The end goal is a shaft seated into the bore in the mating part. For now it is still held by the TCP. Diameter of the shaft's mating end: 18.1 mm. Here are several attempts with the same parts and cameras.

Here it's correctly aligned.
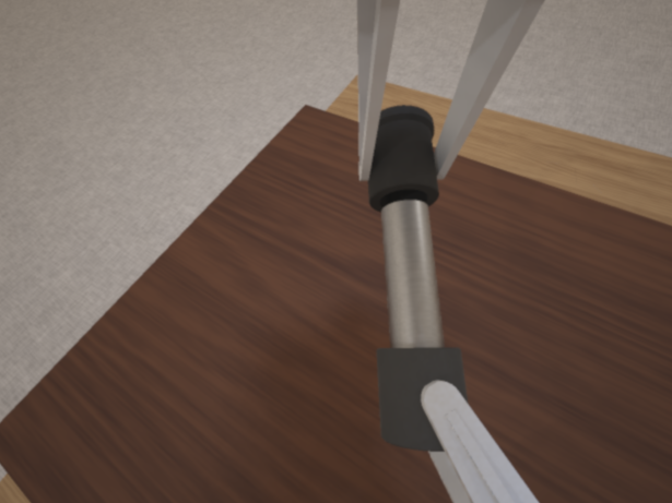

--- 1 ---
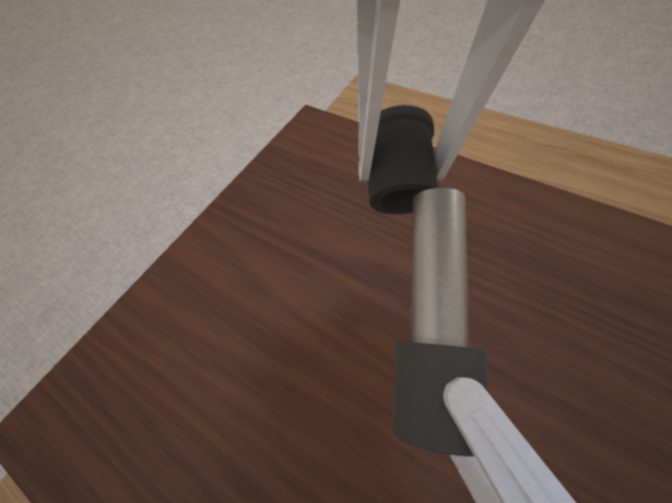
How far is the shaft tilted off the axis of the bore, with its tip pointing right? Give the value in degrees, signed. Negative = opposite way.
+6.2
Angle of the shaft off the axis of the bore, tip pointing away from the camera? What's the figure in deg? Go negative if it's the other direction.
-0.1
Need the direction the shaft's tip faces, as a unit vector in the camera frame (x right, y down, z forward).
[0.10, -0.96, 0.27]

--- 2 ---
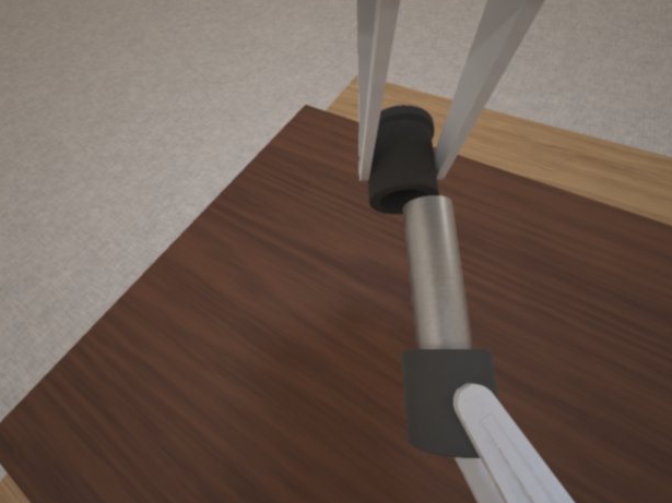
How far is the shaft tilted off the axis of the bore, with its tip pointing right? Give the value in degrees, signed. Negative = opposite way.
0.0
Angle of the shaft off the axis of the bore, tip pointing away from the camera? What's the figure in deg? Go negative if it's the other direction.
0.0
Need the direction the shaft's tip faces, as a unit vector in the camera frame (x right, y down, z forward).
[-0.01, -0.95, 0.31]

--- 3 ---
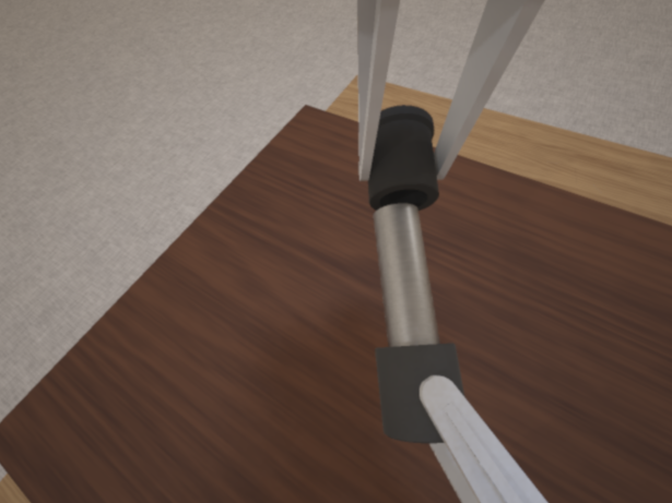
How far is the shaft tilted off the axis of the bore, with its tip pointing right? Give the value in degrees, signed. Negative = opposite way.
-2.9
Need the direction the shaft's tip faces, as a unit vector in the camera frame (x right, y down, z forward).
[-0.06, -0.95, 0.31]

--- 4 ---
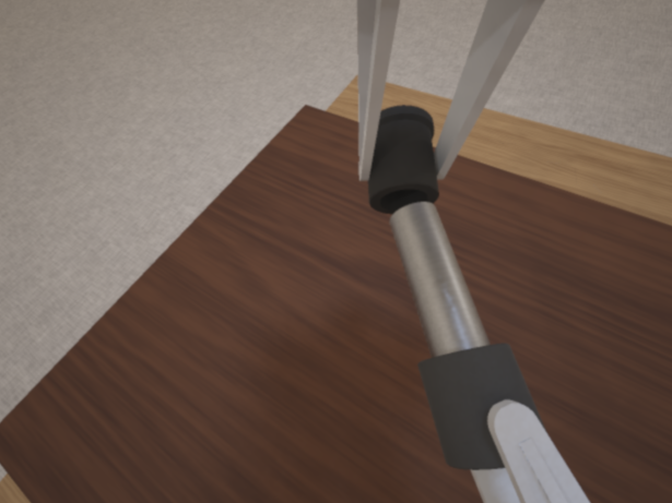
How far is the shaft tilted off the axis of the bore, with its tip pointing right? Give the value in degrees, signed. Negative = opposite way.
-11.6
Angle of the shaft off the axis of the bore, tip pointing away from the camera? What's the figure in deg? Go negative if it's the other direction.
+5.7
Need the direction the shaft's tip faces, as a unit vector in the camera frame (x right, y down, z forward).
[-0.17, -0.88, 0.44]

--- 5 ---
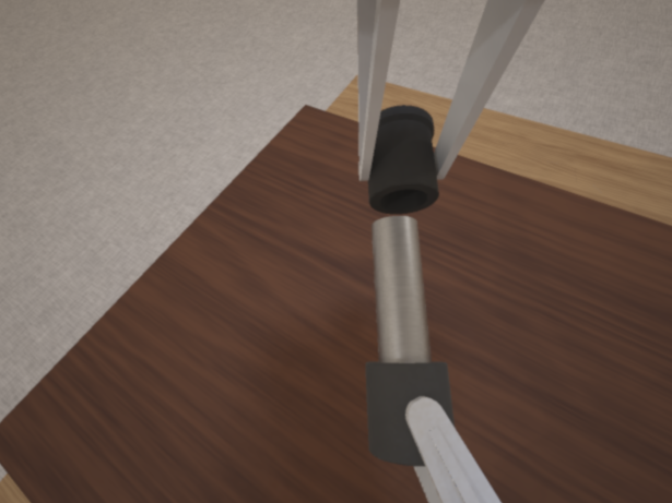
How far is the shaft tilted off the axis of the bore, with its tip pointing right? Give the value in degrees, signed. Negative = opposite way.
0.0
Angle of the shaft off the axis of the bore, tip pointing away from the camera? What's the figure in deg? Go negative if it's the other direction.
0.0
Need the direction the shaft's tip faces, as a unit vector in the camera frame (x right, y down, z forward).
[-0.01, -0.95, 0.31]

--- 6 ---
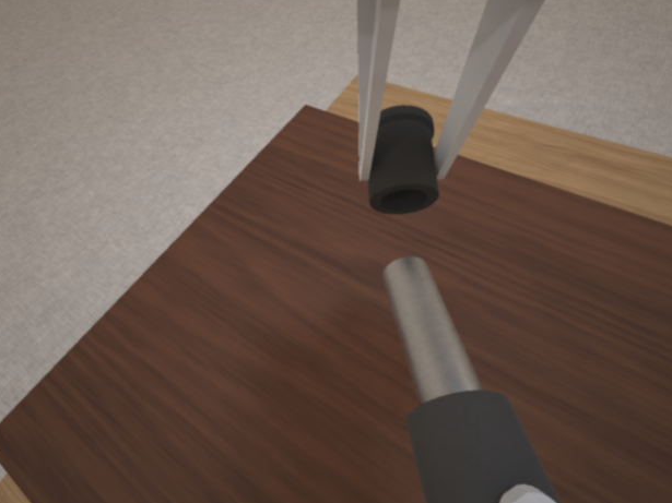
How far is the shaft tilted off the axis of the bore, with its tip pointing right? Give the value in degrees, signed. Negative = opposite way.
-11.6
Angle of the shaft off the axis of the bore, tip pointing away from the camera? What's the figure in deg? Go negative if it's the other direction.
+27.6
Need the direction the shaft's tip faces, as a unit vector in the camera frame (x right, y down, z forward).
[-0.08, -0.67, 0.74]

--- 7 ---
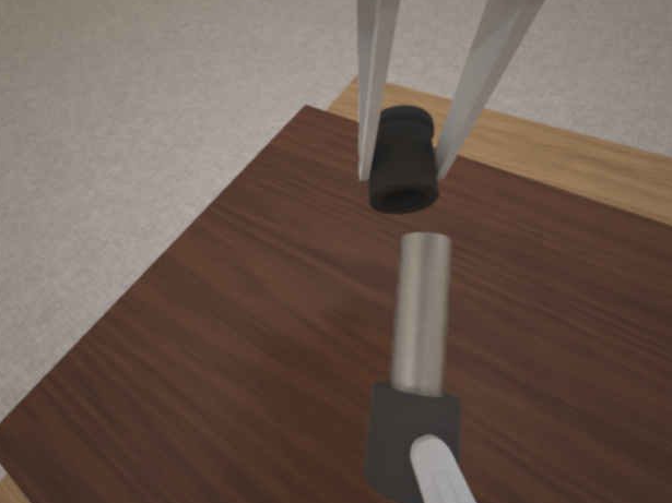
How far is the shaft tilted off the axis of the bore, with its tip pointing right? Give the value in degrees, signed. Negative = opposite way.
+9.4
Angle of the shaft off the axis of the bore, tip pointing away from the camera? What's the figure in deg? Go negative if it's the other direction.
-0.6
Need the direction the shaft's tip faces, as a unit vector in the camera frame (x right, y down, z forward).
[0.15, -0.96, 0.25]
